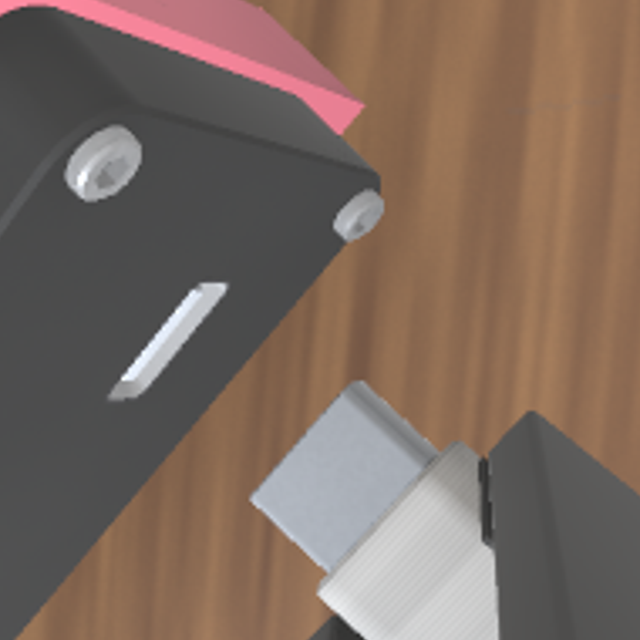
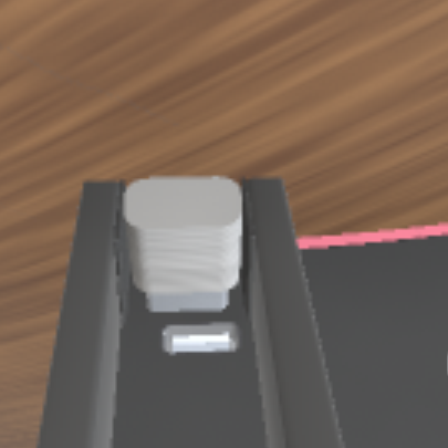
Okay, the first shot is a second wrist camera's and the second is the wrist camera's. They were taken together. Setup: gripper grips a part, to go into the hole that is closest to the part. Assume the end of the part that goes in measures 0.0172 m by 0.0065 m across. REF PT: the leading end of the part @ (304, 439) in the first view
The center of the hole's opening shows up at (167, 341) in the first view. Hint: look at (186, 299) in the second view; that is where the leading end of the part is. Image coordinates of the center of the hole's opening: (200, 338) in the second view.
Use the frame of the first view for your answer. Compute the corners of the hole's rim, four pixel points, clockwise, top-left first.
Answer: (198, 281), (231, 284), (139, 397), (104, 399)

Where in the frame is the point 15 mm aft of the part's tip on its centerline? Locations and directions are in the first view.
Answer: (407, 534)

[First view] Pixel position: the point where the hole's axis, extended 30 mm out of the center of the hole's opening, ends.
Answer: (347, 542)

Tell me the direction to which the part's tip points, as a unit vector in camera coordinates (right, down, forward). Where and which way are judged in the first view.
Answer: [-0.73, -0.66, 0.16]

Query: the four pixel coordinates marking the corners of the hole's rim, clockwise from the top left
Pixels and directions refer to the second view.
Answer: (163, 326), (237, 322), (239, 349), (163, 352)

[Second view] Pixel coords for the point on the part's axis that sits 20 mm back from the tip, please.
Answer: (184, 247)

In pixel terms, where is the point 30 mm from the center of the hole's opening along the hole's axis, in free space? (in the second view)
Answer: (202, 291)

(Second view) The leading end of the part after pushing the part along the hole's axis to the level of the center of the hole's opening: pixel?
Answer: (187, 326)

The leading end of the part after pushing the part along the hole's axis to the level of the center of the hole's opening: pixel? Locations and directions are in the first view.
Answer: (198, 322)

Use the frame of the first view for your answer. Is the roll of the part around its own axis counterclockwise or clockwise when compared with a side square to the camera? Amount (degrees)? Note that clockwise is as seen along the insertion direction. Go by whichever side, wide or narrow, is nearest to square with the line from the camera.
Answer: 21 degrees counterclockwise

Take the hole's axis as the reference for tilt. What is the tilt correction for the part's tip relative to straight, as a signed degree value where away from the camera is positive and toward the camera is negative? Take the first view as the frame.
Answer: +9°

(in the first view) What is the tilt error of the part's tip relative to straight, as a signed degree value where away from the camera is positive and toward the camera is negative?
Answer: -9°

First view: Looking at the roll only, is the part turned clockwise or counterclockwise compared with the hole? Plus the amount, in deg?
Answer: 1 degree clockwise

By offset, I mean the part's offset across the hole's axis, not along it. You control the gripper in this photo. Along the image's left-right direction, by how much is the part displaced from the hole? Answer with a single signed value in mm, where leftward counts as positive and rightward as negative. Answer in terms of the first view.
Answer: -4.0 mm

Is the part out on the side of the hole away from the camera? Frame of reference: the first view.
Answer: Yes

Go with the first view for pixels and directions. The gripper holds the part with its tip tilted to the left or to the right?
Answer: The tip is tilted to the left.

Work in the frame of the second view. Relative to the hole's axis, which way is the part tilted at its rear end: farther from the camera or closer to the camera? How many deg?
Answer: 10 degrees farther
